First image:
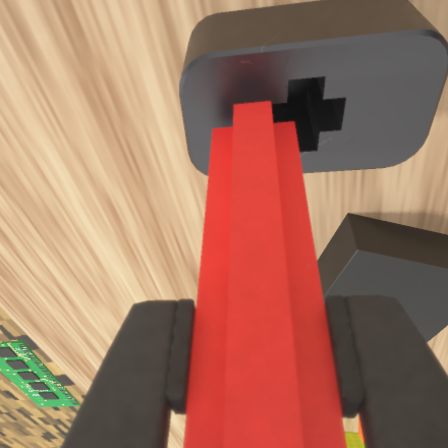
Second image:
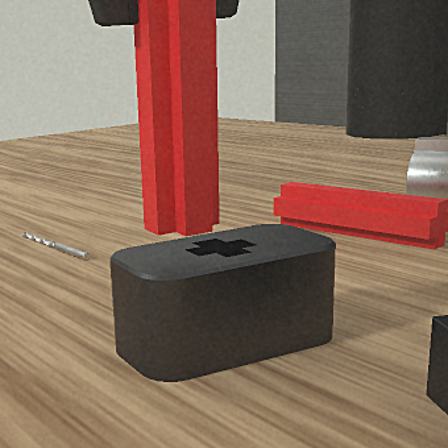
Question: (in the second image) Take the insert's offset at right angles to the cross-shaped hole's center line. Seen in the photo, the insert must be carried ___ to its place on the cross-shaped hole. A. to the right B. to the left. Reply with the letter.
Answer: A
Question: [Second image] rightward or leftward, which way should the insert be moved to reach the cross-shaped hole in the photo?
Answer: rightward
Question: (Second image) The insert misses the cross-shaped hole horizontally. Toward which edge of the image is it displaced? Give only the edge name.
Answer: left
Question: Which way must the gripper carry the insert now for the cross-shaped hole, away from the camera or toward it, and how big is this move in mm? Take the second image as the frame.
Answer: Away from the camera, 6.5 mm.
